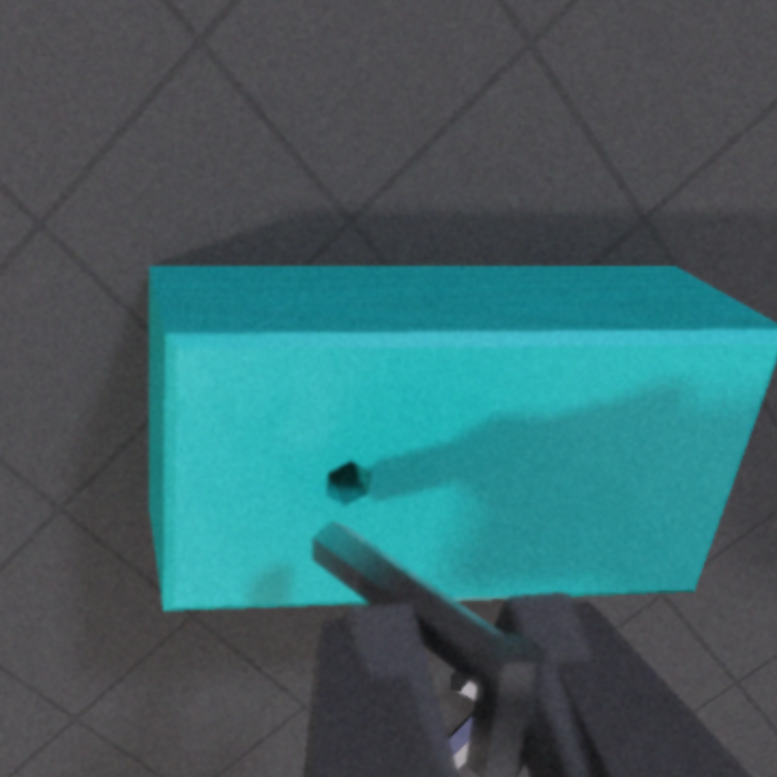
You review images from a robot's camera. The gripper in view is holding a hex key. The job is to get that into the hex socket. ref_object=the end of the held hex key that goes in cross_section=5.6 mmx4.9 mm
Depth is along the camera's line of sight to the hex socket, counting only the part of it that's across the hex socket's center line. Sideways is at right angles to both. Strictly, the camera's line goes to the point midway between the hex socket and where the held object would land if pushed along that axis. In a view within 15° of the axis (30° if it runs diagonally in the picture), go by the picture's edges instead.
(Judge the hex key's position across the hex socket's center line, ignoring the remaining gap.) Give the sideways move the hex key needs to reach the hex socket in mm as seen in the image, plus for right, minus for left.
+4.9 mm
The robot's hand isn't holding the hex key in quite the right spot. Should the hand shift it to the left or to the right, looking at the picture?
It should shift it to the right.
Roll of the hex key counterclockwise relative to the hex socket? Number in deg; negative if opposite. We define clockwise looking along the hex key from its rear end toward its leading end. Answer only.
2
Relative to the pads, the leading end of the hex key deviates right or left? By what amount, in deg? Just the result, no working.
21° left
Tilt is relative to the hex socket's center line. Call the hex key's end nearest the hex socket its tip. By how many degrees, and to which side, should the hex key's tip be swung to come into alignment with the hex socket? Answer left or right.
20 degrees, right
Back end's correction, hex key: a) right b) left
b
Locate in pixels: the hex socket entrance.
(348, 483)
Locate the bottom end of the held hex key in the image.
(328, 542)
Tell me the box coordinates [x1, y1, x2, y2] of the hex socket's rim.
[325, 461, 370, 505]
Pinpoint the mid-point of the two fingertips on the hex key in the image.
(449, 622)
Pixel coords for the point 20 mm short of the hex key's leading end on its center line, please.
(438, 622)
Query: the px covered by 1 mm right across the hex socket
8.5
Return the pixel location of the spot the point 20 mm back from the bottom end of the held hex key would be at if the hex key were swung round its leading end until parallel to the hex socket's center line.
(371, 642)
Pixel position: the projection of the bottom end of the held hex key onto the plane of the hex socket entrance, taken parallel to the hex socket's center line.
(311, 501)
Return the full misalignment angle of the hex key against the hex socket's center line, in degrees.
21
